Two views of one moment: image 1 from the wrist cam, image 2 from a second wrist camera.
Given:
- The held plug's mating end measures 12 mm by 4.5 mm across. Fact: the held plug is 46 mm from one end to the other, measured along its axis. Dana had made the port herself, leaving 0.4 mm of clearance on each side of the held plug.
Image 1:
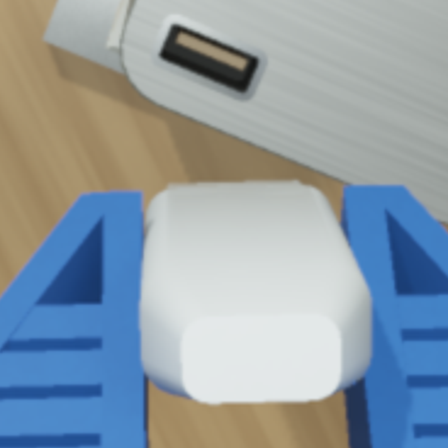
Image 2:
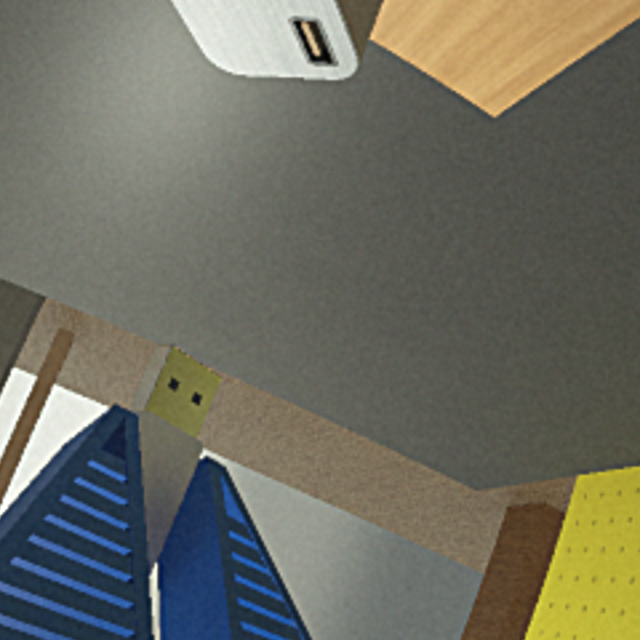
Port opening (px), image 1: (209, 58)
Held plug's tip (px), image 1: (233, 206)
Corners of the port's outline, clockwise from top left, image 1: (172, 20), (261, 58), (245, 95), (157, 57)
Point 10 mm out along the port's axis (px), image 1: (211, 68)
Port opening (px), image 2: (313, 42)
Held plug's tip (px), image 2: (190, 360)
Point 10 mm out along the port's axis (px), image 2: (299, 76)
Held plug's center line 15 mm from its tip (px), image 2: (155, 441)
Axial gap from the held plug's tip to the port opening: 75.1 mm
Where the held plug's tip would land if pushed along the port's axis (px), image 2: (326, 36)
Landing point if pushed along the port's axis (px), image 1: (211, 87)

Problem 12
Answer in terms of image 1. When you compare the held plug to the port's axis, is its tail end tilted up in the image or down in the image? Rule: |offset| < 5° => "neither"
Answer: neither

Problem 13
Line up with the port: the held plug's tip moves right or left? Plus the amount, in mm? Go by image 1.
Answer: Left, 0.4 mm

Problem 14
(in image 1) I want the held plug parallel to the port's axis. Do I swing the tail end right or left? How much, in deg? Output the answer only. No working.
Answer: 0.0°

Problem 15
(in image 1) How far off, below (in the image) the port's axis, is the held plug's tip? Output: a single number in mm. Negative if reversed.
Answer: 3.9

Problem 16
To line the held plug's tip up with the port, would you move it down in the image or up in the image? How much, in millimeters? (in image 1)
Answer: Up, 3.9 mm

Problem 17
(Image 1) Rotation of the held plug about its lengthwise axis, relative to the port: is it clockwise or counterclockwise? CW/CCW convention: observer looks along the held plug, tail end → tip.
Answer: Counterclockwise
